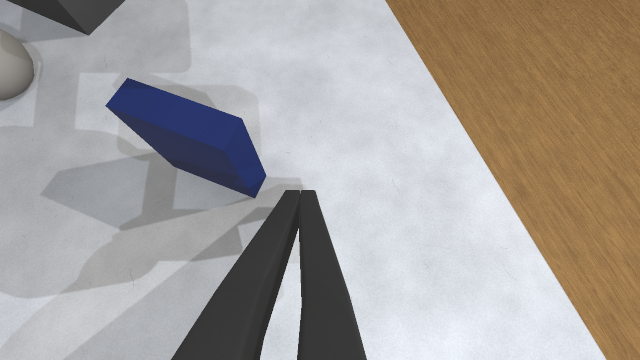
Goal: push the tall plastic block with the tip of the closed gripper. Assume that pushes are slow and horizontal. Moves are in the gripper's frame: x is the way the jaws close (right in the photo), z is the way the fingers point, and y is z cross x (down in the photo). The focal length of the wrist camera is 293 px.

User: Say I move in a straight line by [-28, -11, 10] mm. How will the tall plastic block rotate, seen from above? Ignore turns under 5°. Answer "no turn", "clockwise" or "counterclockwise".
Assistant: no turn

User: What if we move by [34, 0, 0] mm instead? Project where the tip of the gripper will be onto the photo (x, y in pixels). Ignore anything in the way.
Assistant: [361, 204]
